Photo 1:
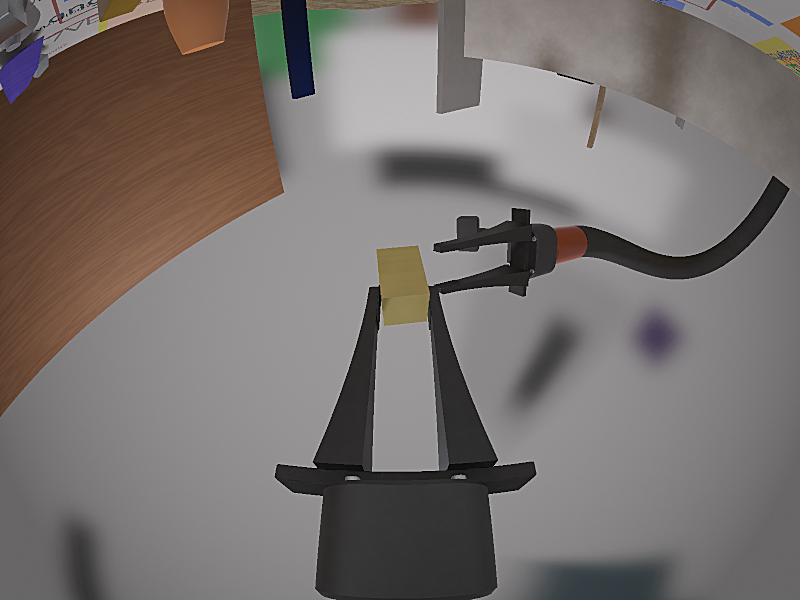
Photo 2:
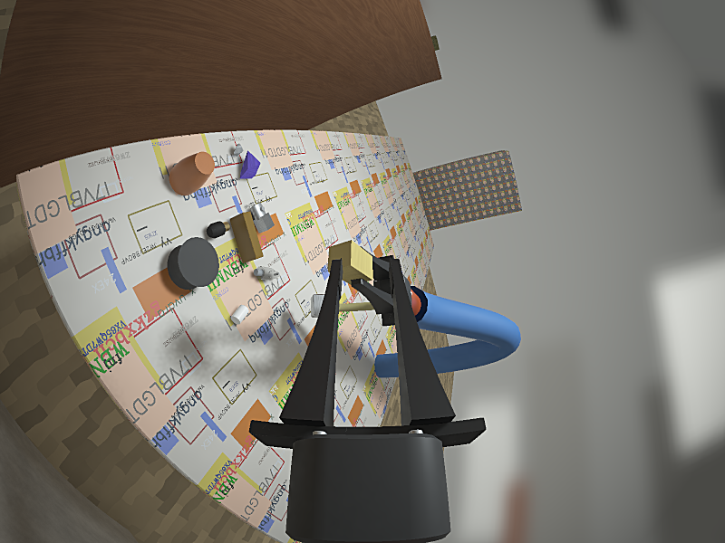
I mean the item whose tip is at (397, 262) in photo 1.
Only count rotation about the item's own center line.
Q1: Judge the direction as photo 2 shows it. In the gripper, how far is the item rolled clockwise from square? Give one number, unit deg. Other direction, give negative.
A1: -0.6
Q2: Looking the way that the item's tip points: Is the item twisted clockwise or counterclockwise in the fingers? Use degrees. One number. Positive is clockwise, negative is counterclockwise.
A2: +0.6
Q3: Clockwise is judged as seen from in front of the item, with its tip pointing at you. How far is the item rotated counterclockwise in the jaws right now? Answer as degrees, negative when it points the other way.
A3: +0.6
